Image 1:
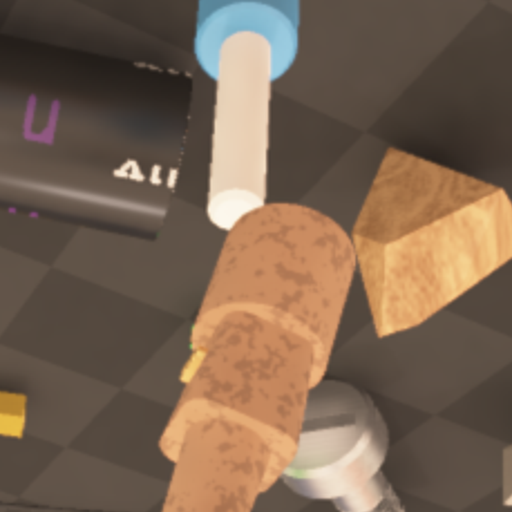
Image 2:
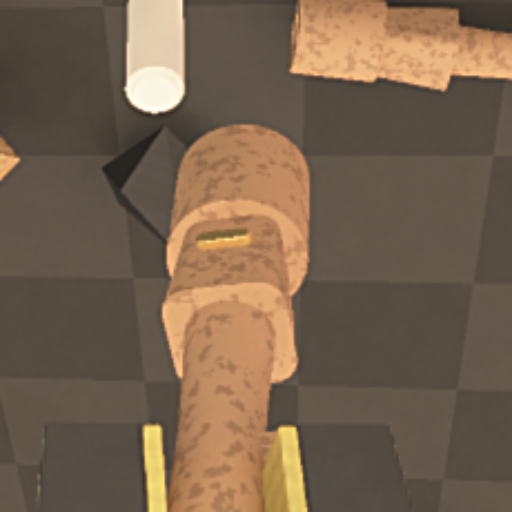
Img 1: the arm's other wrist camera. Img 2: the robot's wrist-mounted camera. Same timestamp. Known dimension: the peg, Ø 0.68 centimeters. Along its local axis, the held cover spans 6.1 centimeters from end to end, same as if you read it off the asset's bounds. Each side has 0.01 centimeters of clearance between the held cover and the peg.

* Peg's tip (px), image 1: (235, 214)
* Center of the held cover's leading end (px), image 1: (290, 252)
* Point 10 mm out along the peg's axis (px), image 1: (231, 274)
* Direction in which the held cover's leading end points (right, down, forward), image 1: [0.32, -0.79, 0.52]
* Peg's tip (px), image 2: (155, 94)
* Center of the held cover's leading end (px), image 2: (243, 180)
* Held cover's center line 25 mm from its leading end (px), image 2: (231, 315)
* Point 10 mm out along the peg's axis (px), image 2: (154, 151)
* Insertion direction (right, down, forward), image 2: [0.04, -0.76, 0.65]
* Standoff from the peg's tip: 13.5 mm
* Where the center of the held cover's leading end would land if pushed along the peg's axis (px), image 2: (239, 102)
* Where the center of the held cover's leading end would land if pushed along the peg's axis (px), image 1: (293, 168)

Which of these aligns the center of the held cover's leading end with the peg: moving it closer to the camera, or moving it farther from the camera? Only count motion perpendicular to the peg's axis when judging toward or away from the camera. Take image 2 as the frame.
Closer

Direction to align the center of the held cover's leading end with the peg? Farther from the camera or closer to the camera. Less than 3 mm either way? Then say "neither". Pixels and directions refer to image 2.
neither

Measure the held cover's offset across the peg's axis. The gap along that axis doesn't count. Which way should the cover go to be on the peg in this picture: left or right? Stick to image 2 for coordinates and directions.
left

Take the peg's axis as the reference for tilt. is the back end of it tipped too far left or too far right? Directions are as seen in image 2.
left

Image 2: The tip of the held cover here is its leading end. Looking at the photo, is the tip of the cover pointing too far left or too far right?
It's pointing too far right.

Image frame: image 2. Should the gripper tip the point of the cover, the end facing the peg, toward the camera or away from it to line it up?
Toward the camera

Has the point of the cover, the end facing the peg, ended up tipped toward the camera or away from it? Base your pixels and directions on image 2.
Away from it
